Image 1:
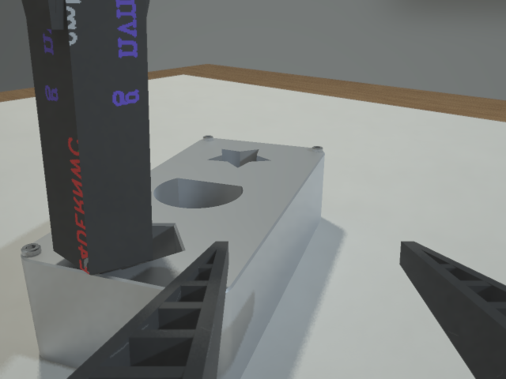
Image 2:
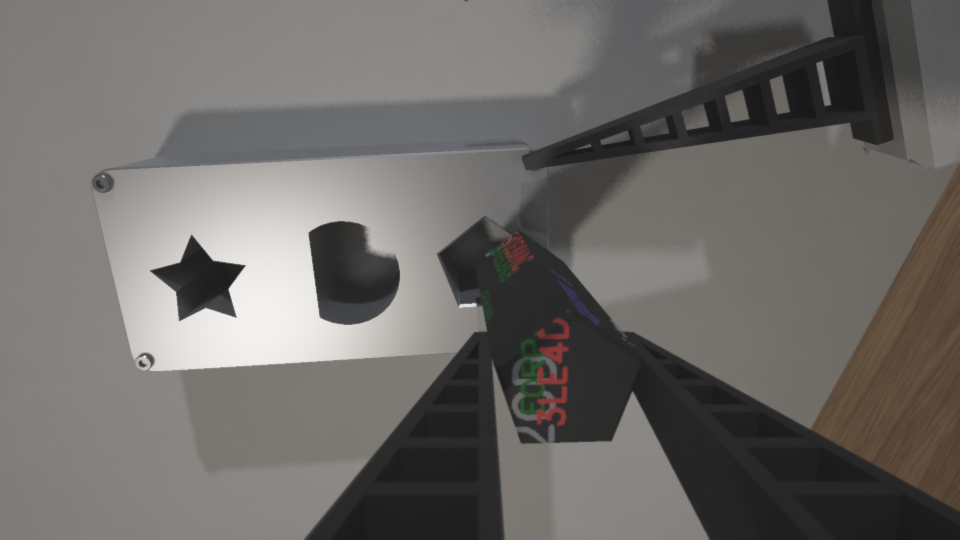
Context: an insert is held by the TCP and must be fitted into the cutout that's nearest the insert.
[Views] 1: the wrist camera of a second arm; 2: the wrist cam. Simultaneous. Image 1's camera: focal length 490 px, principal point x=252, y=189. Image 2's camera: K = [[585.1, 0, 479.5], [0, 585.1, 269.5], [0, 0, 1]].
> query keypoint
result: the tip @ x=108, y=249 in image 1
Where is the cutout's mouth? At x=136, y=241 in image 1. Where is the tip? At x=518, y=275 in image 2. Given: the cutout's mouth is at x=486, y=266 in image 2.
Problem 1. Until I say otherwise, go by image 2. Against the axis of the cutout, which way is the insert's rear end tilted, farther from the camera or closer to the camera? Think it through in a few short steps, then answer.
If it were straight, the insert would be seen about 19° from end-on
It's seen about 16° from end-on
Its rear end leans 19 - 16 = 3° closer to the camera, so its tip points farther from the camera
Final answer: closer
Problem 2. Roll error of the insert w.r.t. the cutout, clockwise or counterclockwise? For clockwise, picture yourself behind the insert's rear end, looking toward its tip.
clockwise
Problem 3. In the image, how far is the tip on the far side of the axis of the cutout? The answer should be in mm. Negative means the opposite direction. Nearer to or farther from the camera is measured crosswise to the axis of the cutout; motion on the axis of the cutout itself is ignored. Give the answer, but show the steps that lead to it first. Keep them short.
Image 2: tip at x=518, y=275, cutout at x=486, y=266
Image 1: tip at x=108, y=249, cutout at x=136, y=241
Let g be the gap along the axis, d the offset away from image 2's camera, and s the offset to the right in image 2
s ≈ 11.2 mm
In image 2 it looks 6.5 mm out along the axis: 0.3 g + 0.95 d - 0.08 s = 6.5
In image 1 it looks -1.8 mm out along the axis: 0.89 g + 0.15 d - 0.43 s = -1.8
Solving: g = 2.2 mm, d = 7.1 mm
Final answer: 7.1
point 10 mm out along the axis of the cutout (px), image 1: x=134, y=218
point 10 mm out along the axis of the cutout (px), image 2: x=488, y=273
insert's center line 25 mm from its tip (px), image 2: x=526, y=292
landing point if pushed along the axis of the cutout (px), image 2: x=517, y=273
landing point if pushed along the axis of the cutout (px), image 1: x=109, y=254
